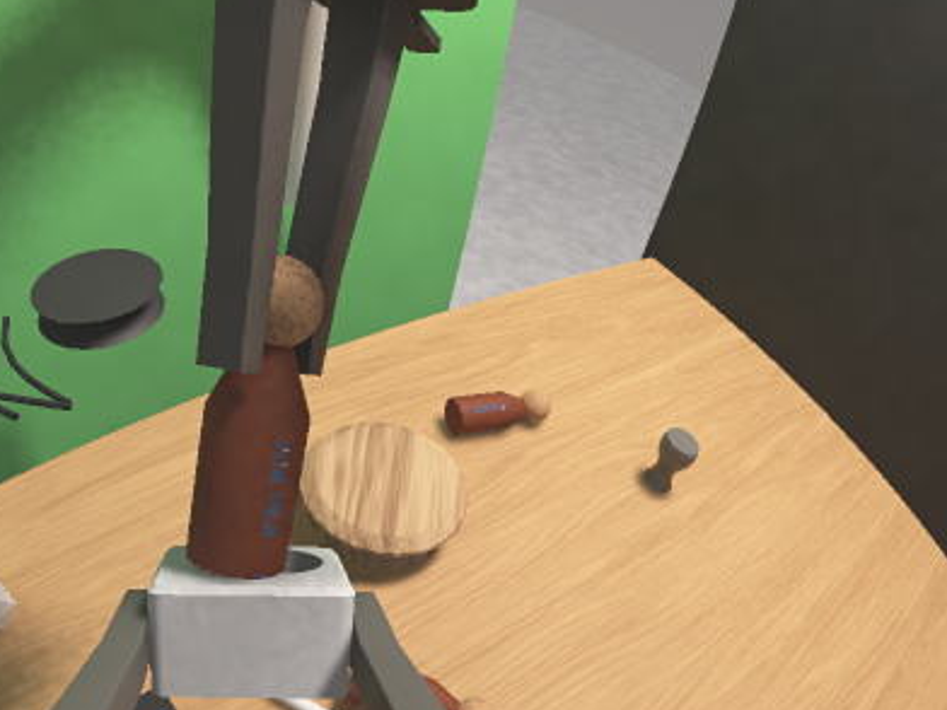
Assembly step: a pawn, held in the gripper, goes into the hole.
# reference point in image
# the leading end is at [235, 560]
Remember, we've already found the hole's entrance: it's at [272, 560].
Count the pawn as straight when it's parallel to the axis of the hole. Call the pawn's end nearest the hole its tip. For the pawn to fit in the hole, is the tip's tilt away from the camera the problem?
Yes
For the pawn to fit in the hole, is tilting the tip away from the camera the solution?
No
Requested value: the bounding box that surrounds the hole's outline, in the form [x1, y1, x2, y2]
[221, 548, 323, 573]
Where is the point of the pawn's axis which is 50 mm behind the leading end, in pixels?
[265, 362]
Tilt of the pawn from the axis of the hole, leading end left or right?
left
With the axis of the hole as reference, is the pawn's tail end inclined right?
yes
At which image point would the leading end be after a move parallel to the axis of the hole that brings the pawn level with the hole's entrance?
[235, 568]
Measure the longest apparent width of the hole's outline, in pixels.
102 px
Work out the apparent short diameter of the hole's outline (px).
25 px
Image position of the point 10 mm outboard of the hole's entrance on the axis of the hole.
[273, 523]
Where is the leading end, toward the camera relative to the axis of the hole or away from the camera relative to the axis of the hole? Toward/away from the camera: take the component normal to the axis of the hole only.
toward
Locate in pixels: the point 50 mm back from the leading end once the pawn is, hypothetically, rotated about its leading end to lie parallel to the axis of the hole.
[237, 359]
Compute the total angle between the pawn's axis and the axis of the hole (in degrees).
9°
